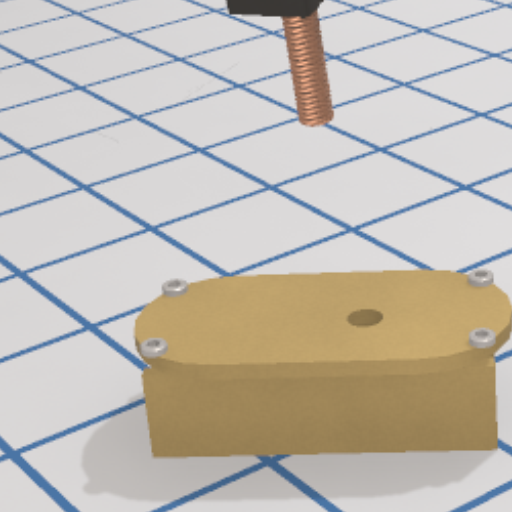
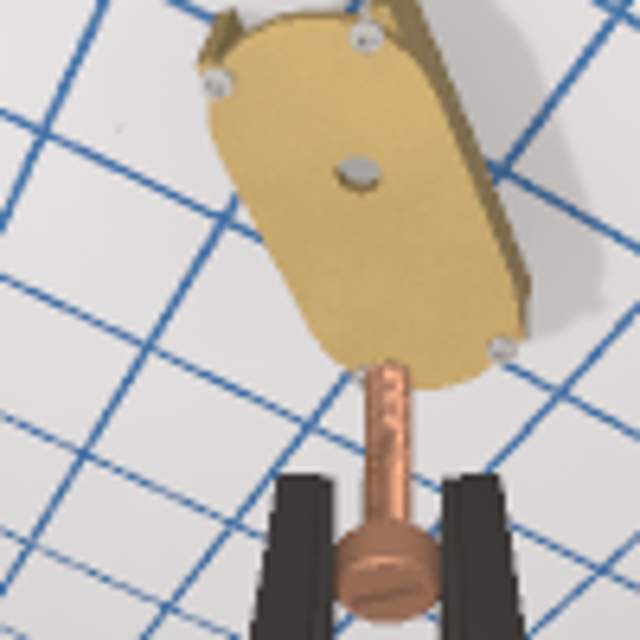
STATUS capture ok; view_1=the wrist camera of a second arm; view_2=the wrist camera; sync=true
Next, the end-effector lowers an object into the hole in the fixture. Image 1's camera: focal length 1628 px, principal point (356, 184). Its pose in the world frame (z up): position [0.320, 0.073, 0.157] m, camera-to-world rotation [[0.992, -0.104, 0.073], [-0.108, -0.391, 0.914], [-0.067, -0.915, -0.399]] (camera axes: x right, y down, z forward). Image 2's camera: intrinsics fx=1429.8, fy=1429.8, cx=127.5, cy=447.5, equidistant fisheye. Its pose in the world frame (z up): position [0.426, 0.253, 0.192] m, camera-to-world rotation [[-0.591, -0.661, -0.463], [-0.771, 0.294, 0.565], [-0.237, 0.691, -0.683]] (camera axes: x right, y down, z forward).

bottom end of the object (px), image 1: (316, 118)
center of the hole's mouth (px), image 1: (364, 317)
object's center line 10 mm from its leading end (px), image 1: (307, 63)
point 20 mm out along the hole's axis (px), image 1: (357, 216)
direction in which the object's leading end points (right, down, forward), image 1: [0.13, 0.87, 0.48]
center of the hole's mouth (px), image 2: (359, 174)
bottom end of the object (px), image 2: (388, 377)
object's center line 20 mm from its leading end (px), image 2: (388, 498)
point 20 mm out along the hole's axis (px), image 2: (342, 256)
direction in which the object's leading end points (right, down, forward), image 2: [0.13, -0.71, 0.69]
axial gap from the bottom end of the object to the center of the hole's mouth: 41.1 mm
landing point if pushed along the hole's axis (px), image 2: (416, 190)
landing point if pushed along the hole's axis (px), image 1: (334, 338)

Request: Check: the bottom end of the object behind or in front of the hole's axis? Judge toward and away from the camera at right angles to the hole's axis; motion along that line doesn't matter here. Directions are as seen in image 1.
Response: in front

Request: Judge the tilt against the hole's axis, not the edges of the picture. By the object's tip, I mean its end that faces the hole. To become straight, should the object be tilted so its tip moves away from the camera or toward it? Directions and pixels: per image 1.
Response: It should be tilted so its tip moves toward the camera.

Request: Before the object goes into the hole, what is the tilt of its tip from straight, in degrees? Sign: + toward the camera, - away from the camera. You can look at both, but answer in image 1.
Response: -5°

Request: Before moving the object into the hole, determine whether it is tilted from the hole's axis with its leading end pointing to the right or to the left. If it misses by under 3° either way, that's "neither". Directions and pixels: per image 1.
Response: right

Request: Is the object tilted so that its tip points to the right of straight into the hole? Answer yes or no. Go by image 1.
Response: yes

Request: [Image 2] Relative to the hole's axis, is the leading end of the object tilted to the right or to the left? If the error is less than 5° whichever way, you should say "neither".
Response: left

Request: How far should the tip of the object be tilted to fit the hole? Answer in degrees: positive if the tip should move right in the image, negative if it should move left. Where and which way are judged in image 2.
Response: +6°
